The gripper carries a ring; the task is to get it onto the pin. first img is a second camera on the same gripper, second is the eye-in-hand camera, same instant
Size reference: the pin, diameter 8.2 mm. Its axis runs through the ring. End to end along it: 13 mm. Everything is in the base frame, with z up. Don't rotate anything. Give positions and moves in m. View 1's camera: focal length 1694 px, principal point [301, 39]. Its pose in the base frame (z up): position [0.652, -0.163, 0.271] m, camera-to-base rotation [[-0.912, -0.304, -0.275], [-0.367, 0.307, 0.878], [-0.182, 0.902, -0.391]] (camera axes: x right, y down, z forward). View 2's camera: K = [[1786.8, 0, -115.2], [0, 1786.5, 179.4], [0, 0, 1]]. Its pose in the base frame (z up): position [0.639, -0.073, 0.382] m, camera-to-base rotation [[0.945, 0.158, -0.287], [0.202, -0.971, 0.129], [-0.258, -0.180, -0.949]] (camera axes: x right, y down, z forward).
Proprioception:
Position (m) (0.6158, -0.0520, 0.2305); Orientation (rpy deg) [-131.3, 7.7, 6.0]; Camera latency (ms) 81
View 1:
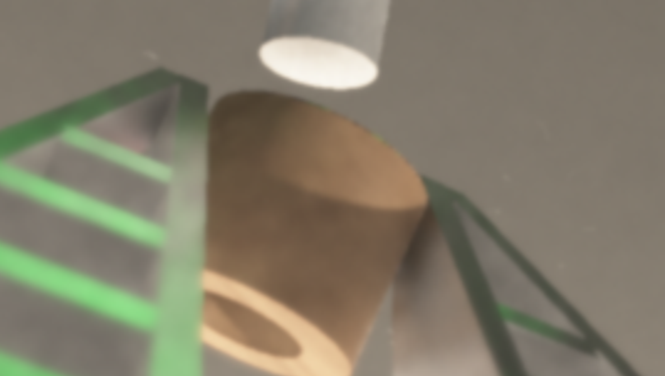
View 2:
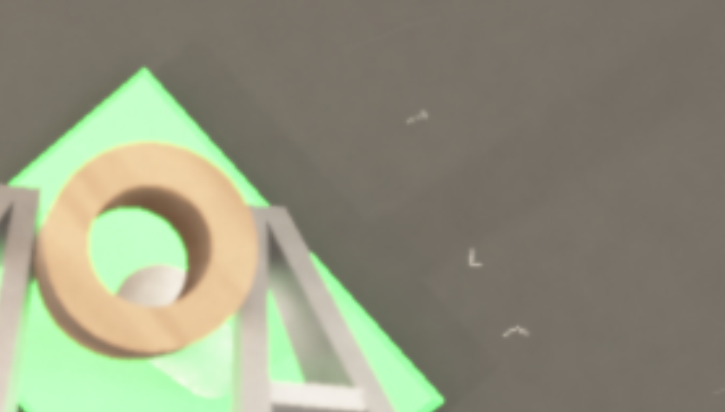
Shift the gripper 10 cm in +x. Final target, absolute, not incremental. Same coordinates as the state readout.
(0.7158, -0.0520, 0.2305)
